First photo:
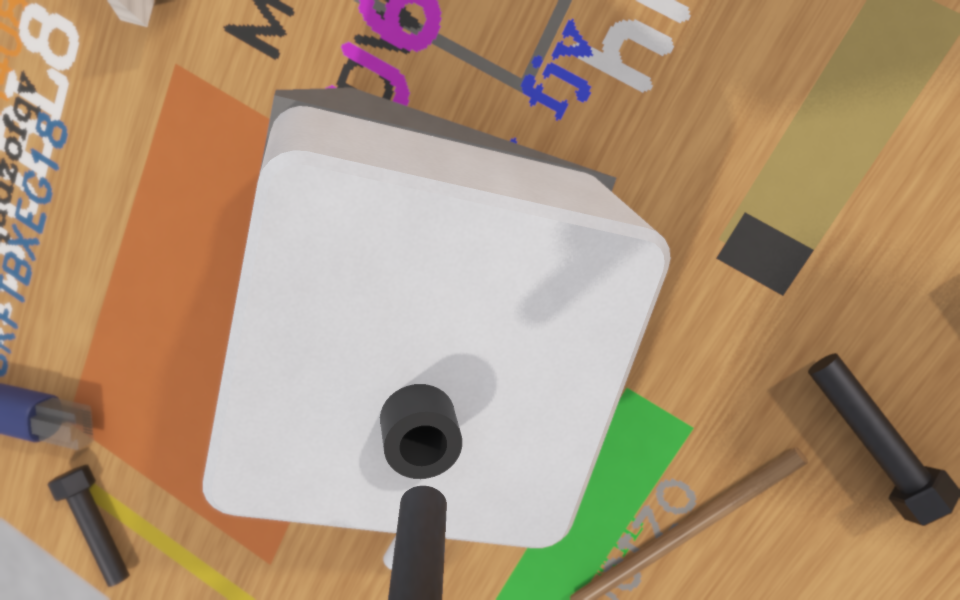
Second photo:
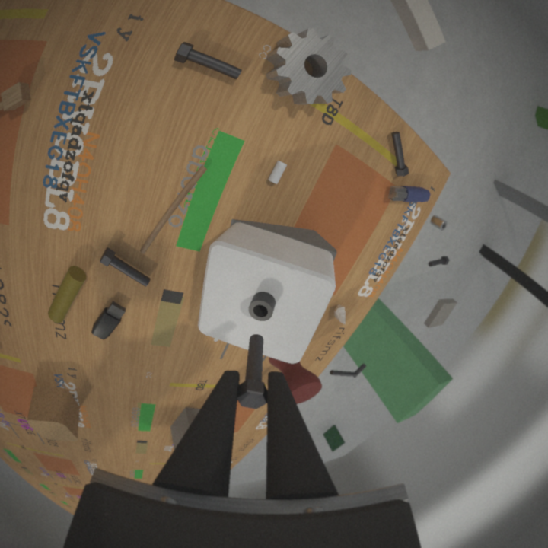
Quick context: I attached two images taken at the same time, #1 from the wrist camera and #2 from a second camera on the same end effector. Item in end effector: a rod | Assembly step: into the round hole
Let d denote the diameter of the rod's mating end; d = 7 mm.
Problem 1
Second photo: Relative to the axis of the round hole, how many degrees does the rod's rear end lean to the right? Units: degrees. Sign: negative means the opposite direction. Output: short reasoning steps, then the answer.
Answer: Tip at (256, 339)
30 mm back along its center line: (253, 386)
If it were straight, that would be at (240, 386)
The difference has a component of 11.5 px to the right
At about 2.49 px/mm, that's 11.5 / 2.49 = 4.6 mm
Its rear end leans asin(4.6 / 30) = 9° that way, so its tip points to the left
Answer: 9

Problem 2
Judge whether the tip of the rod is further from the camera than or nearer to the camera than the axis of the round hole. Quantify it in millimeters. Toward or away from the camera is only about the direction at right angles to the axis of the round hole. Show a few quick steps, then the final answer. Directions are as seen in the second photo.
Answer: The second photo: tip at (256, 339), round hole at (260, 311)
The first photo: tip at (423, 504), round hole at (423, 446)
Let g be the gap along the axis, d the offset away from the second photo's camera, and s the offset to the right in the second photo
s ≈ 3.0 mm
In the second photo it looks 13.8 mm out along the axis: 0.6 g + 0.8 d - 0.01 s = 13.8
In the first photo it looks 8.4 mm out along the axis: 0.56 g - 0.75 d - 0.35 s = 8.4
Solving: g = 20.0 mm, d = 2.3 mm
Answer: 2.3 mm further

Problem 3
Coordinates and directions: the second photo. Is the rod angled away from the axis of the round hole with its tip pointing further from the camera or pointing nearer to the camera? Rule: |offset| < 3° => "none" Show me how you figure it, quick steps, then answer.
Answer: Tip at (256, 339)
30 mm back along its center line: (253, 386)
If it were straight, that would be at (240, 386)
The difference has a component of 3.2 px nearer to the camera
At about 1.44 px/mm, that's 3.2 / 1.44 = 2.2 mm
Its rear end leans asin(2.2 / 30) = 4° that way, so its tip points further from the camera
Answer: further
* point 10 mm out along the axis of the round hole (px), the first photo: (430, 480)
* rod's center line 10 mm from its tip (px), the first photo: (419, 551)
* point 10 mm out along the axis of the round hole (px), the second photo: (256, 322)
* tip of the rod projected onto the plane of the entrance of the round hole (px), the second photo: (264, 316)
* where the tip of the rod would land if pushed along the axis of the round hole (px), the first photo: (410, 432)

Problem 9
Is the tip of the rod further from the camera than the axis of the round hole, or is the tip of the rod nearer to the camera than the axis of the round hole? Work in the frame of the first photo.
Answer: nearer
